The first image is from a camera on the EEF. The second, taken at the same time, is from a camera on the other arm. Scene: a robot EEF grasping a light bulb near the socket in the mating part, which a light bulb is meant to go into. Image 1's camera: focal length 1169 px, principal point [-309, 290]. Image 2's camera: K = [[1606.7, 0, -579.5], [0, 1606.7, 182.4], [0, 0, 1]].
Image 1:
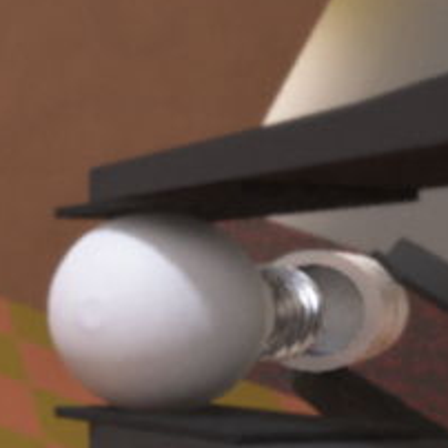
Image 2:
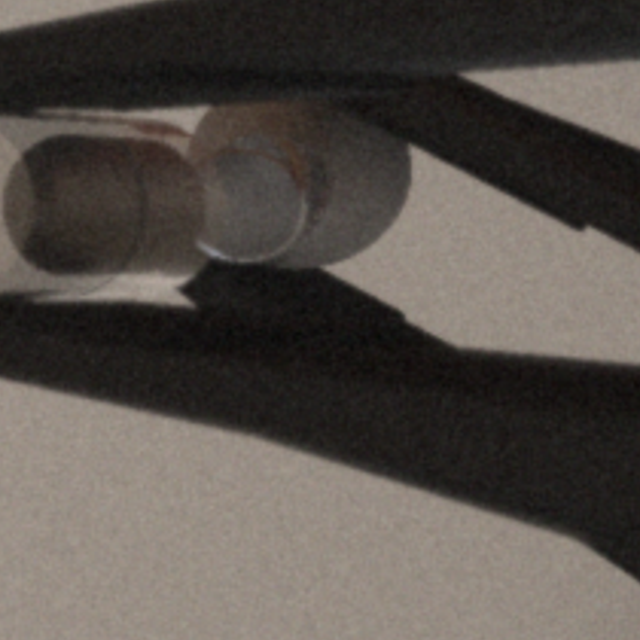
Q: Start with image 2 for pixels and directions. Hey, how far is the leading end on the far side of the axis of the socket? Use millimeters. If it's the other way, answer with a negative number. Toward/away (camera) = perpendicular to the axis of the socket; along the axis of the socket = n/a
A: 0.2
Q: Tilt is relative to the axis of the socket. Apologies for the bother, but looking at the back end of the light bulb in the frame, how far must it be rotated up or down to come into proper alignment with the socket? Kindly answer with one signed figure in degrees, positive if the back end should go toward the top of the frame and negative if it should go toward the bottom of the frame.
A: -9.3°
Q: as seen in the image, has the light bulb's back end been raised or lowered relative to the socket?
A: it's been raised.
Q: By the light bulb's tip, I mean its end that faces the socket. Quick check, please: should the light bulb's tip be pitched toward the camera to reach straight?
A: No
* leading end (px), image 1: [279, 313]
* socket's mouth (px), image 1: [312, 310]
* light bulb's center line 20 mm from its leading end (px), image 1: [185, 312]
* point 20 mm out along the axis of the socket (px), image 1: [280, 313]
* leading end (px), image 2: [240, 205]
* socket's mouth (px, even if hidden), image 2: [139, 206]
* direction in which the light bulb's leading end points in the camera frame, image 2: [-0.63, 0.15, -0.76]
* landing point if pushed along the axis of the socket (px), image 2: [137, 204]
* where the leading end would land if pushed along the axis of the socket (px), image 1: [310, 310]
